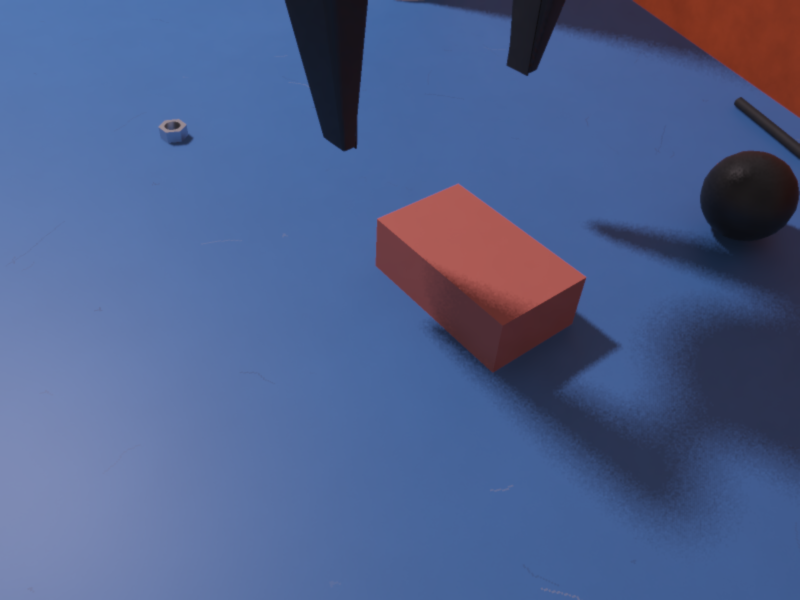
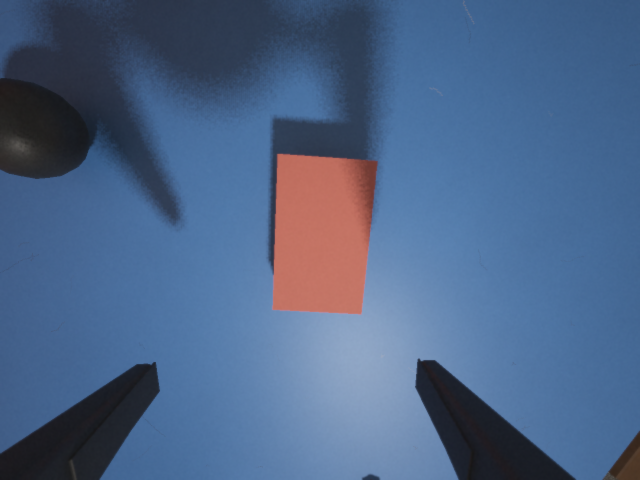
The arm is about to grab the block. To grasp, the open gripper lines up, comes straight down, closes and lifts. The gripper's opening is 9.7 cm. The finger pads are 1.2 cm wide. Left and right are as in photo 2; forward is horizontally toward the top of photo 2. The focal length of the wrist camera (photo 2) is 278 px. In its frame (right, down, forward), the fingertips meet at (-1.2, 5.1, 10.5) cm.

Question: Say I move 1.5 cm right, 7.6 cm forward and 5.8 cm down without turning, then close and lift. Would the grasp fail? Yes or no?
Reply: No

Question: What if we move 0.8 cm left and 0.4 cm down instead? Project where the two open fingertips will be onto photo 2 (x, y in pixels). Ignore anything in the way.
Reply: (143, 369) and (392, 366)

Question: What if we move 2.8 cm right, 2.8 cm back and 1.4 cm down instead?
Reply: (247, 407) and (461, 404)

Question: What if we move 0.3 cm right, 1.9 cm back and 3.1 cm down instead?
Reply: (203, 368) and (397, 365)

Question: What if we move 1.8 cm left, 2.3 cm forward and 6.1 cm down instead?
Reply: (179, 267) and (349, 266)

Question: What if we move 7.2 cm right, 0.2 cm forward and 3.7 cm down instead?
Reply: (341, 320) and (530, 318)

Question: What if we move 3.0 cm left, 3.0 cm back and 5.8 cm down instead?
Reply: (166, 354) and (328, 352)
